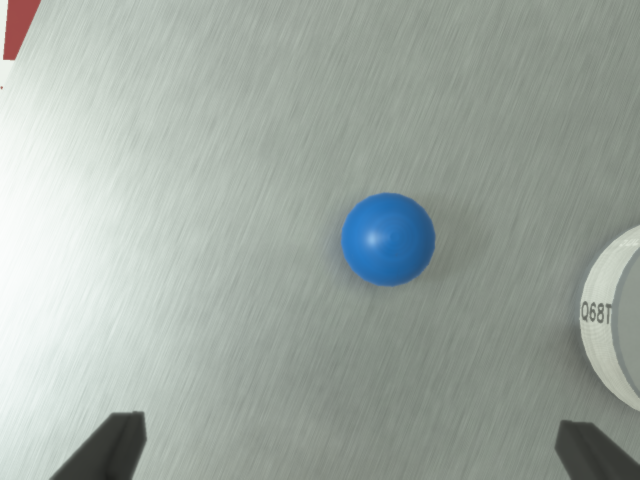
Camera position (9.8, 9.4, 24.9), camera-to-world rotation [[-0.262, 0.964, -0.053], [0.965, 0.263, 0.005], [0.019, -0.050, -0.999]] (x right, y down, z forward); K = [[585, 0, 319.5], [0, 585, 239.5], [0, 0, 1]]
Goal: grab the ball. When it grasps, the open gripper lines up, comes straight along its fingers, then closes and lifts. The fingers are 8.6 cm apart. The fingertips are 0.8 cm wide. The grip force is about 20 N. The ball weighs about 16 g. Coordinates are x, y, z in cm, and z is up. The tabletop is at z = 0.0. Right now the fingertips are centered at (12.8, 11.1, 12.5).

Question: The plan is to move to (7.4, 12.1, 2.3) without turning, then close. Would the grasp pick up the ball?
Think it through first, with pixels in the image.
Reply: Open fingertips: (283, 225) and (504, 230)
Their height above the table: 2.3 cm
Way in: clear.
The fingers overlap it by 1.6 cm from their tips.
Width at the pads: 3.5 cm
Once gripped, the pads press on it about 10° from head-on.
Weight: about 16 g
Center of mass: (387, 239)
The pads can hold that.
Answer: Yes
